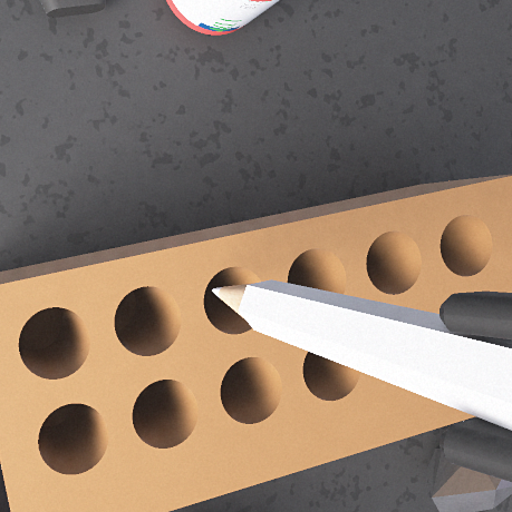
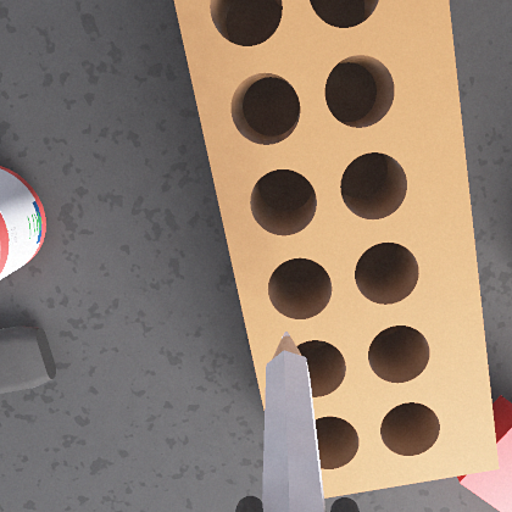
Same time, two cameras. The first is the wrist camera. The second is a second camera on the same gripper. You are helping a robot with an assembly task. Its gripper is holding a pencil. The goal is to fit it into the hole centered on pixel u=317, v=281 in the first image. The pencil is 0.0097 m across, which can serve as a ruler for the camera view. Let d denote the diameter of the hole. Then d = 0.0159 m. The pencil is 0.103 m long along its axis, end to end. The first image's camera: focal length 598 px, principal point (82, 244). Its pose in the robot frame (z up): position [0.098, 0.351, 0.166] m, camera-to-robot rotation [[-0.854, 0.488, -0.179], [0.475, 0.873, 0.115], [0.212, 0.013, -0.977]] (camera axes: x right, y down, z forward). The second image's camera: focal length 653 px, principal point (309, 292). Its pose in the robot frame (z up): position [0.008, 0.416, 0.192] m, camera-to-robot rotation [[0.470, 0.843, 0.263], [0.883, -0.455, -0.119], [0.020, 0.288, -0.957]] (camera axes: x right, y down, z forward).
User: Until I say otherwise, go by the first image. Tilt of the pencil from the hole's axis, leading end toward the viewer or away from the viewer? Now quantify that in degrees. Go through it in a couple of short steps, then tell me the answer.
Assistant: Leading end at (214, 290)
50 mm back along its center line: (364, 334)
If it were straight, that would be at (371, 322)
The difference has a component of 5.2 px toward the viewer
At about 6.4 px/mm, that's 5.2 / 6.4 = 0.8 mm
Its rear end leans asin(0.8 / 50) = 1° that way, so its leading end points away from the viewer
Answer: Away, 1°
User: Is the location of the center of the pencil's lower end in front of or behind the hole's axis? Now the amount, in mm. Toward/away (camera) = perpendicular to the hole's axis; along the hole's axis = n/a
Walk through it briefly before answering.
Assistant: Leading end at (214, 290), hole at (317, 281)
Gap along the axis ≈ 7.7 mm
Pushed straight in, it lands at (200, 287)
Its miss has a component of 114.7 px toward the viewer
Scale that way ≈ 3.86 px/mm
Offset = 114.7 / 3.86 = 29.7 mm
Answer: In front, 29.7 mm
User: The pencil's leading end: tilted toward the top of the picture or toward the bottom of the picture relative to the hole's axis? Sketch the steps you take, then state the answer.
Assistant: Leading end at (214, 290)
50 mm back along its center line: (364, 334)
If it were straight, that would be at (371, 322)
The difference has a component of 12.8 px toward the bottom of the picture
At about 7.32 px/mm, that's 12.8 / 7.32 = 1.7 mm
Its rear end leans asin(1.7 / 50) = 2° that way, so its leading end points toward the top of the picture
Answer: Up
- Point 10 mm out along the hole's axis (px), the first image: (343, 284)
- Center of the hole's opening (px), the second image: (283, 202)
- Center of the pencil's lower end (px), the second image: (286, 333)
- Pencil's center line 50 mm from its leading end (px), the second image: (291, 442)
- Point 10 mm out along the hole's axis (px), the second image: (282, 209)
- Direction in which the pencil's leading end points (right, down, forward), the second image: [-0.05, -0.31, 0.95]
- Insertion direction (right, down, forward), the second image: [-0.02, -0.29, 0.96]
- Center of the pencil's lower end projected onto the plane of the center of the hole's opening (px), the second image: (286, 322)
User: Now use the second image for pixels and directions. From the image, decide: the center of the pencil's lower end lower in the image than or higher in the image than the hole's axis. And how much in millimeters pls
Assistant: Lower, 30.2 mm
